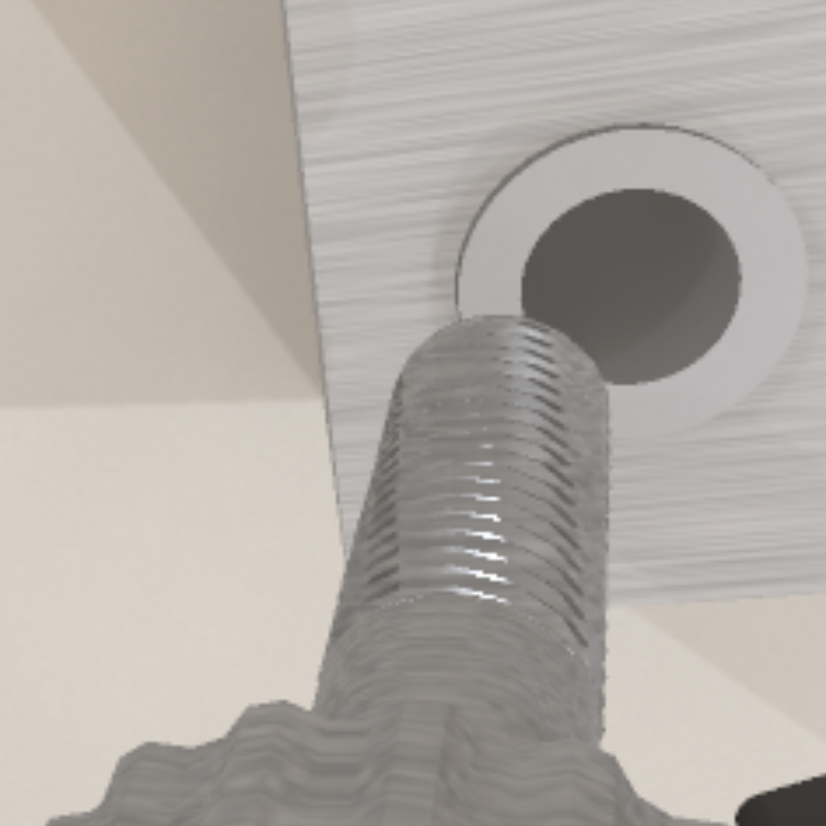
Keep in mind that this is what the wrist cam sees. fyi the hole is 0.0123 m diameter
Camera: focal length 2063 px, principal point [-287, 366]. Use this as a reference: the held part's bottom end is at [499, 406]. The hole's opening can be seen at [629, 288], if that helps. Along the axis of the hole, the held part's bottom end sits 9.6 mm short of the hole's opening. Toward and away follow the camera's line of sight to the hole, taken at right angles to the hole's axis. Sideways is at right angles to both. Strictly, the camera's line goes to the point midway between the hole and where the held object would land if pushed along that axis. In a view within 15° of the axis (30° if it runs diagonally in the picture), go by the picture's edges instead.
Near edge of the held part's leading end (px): [456, 320]
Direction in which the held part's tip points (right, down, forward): [0.38, -0.38, 0.85]
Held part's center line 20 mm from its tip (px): [476, 566]
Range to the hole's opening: 13.6 cm
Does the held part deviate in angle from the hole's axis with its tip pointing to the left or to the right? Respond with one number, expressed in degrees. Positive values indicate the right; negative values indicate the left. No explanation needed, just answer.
10
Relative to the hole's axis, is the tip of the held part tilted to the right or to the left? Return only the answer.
Right
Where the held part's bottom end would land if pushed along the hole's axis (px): [480, 353]
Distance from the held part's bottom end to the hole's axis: 9.3 mm
